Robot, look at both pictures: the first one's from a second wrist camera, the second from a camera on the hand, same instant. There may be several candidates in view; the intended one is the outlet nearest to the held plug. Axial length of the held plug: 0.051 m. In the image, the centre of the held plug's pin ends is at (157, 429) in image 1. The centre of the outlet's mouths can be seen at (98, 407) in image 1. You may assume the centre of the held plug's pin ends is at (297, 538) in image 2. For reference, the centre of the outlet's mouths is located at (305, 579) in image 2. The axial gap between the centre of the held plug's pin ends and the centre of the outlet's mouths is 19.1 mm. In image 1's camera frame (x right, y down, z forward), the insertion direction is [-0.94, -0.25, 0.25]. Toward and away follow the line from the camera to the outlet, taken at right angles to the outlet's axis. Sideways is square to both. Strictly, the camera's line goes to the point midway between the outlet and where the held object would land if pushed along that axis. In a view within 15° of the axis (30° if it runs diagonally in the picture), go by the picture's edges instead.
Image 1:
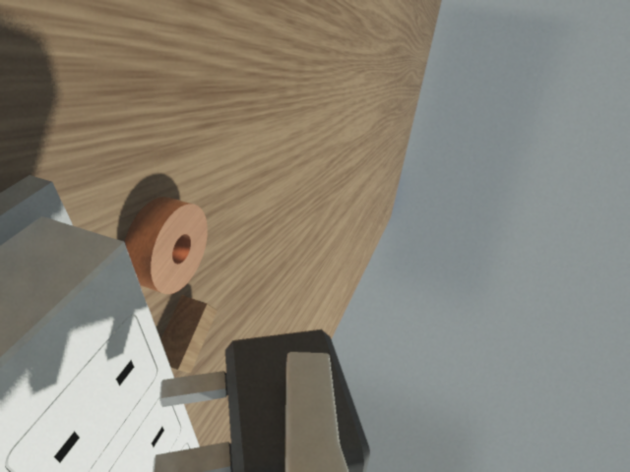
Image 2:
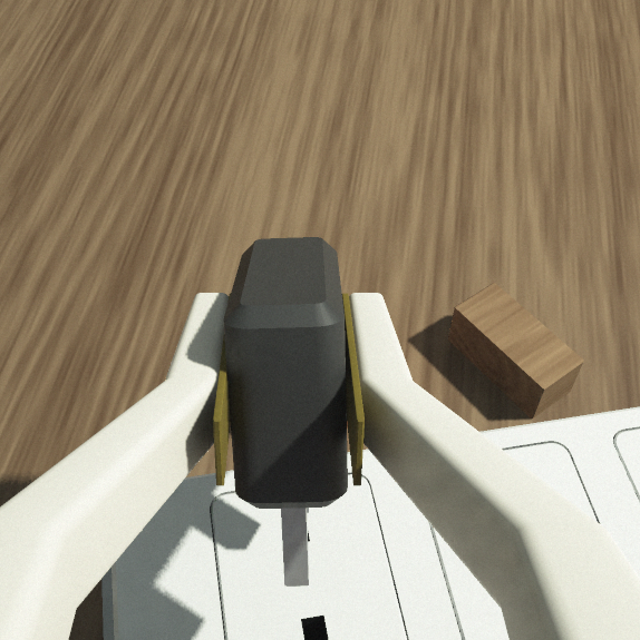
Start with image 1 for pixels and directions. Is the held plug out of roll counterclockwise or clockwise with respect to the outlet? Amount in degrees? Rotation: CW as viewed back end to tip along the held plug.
10° clockwise
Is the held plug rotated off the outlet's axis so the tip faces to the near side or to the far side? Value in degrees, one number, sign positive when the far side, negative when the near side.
-14
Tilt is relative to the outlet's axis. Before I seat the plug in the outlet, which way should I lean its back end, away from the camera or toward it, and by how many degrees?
Toward the camera, by 14 degrees.
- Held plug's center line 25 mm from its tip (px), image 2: (292, 414)
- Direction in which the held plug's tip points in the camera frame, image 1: [-0.97, 0.07, -0.22]
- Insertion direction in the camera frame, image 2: [0.02, 0.62, 0.79]
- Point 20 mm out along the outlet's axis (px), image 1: (160, 434)
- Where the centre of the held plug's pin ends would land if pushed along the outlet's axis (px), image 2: (299, 578)
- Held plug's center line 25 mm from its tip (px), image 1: (253, 413)
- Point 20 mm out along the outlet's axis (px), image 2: (305, 538)
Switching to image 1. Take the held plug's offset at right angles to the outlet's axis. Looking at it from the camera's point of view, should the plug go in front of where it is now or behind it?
behind
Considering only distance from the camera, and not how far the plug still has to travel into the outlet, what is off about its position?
It is too close to the camera
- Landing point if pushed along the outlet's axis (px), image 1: (98, 403)
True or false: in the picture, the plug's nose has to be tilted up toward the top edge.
True
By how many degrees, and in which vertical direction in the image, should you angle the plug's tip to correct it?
30° up
